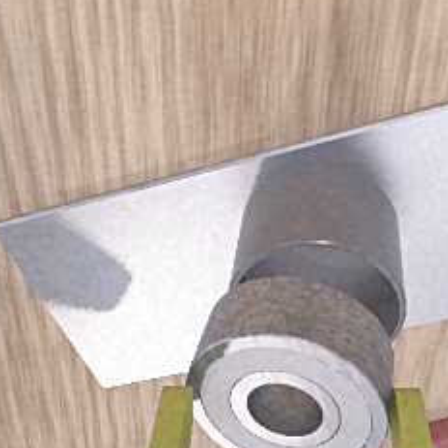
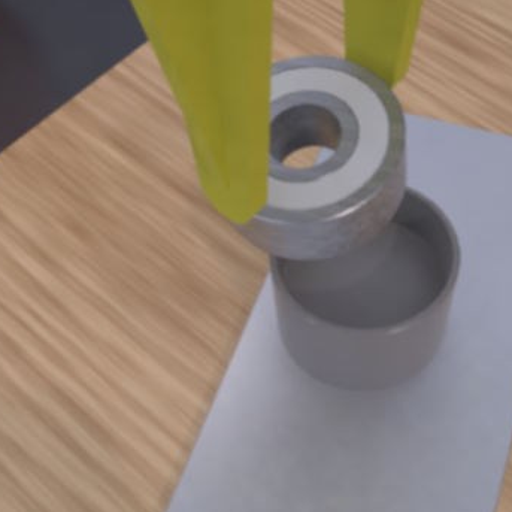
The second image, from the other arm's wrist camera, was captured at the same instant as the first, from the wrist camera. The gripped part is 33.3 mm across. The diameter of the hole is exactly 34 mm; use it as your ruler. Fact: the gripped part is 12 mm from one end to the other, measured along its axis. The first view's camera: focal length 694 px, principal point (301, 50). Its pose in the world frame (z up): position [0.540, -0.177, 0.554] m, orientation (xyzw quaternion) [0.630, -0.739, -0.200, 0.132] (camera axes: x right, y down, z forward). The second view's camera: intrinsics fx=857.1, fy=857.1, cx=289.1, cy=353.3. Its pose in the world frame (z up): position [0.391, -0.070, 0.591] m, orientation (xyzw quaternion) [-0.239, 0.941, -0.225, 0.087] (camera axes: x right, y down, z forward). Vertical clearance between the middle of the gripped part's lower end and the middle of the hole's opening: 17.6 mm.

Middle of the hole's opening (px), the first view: (316, 310)
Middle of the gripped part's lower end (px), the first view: (298, 348)
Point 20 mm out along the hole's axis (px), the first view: (311, 399)
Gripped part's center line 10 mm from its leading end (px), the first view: (286, 399)
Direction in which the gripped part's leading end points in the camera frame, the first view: [0.19, -0.45, 0.88]
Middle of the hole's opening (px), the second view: (364, 252)
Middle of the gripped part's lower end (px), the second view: (312, 176)
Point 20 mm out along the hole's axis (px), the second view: (366, 185)
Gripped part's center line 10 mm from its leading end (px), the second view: (305, 142)
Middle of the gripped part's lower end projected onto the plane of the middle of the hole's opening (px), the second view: (315, 234)
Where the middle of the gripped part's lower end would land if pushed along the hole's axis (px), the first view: (303, 273)
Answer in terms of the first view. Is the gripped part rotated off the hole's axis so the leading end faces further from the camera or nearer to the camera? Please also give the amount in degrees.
0°
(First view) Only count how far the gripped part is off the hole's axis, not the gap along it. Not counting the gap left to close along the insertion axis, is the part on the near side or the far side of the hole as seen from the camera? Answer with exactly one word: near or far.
near
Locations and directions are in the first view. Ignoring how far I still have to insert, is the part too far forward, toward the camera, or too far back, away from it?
It's too far forward.
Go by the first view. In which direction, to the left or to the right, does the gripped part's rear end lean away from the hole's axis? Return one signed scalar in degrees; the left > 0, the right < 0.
+7
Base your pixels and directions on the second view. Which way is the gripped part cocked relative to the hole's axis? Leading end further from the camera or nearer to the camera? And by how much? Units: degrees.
Further, 6°
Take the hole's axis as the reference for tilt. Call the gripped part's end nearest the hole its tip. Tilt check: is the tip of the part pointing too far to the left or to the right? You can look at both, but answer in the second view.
right
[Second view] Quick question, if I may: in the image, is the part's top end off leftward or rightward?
It is off 5° leftward.
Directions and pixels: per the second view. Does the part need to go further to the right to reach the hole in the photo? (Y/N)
Y
